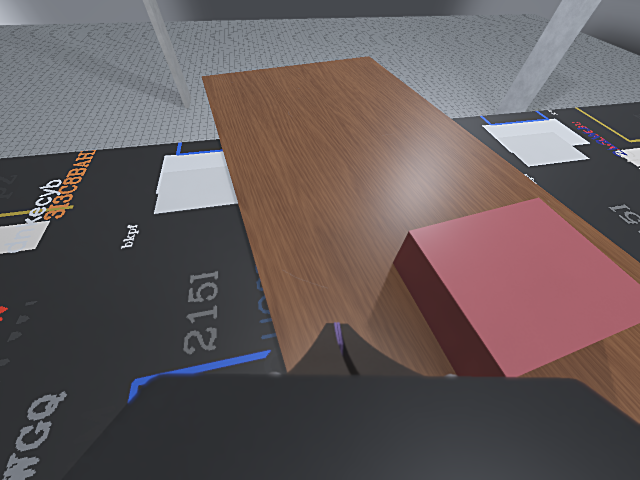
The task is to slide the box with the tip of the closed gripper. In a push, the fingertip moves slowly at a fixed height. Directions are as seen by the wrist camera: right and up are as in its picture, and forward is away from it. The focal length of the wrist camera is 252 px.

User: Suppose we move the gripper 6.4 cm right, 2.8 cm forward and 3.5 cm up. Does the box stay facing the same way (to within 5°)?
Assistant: No

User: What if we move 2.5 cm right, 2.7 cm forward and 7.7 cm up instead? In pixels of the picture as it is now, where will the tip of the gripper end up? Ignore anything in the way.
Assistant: [381, 164]

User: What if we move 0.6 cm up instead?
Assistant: [336, 314]
